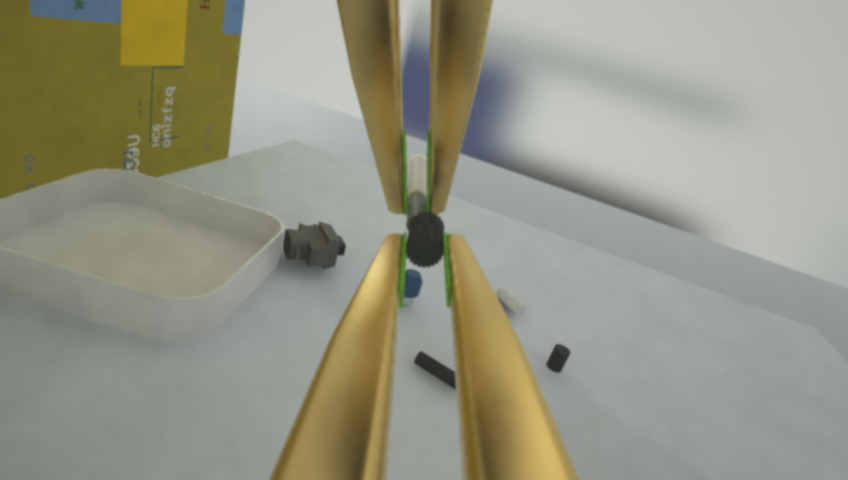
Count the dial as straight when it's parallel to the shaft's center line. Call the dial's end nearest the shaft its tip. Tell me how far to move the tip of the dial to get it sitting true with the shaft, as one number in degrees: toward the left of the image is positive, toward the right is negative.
3°

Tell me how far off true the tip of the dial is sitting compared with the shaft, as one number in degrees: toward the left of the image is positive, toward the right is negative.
-3°

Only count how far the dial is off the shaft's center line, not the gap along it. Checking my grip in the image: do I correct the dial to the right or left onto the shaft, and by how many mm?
Left, 4.6 mm

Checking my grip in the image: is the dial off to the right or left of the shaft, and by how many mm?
Right, 4.6 mm

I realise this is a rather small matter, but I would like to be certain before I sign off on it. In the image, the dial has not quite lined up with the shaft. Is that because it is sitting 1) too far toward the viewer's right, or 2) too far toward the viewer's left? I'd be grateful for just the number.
1
